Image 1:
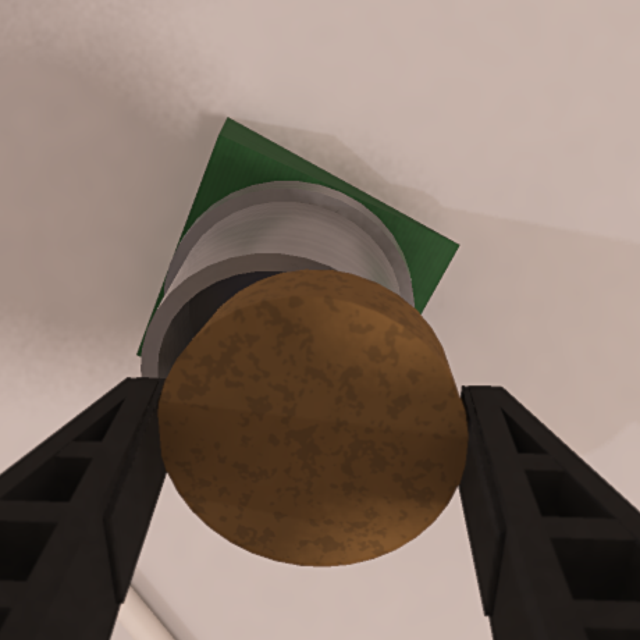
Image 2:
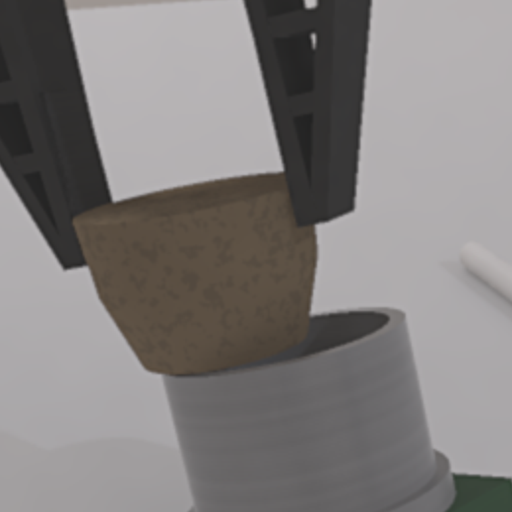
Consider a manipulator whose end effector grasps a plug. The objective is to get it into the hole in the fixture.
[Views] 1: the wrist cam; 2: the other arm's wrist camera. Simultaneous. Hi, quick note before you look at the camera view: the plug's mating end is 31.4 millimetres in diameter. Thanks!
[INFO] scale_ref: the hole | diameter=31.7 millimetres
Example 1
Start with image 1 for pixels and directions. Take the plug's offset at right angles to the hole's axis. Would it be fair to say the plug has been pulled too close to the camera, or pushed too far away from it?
pulled
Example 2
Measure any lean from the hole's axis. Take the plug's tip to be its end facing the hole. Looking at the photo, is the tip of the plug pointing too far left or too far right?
It's pointing too far right.
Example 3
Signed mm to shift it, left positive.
6 mm
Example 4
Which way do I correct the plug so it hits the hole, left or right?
left
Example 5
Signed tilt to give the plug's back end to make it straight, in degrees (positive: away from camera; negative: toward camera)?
+2°
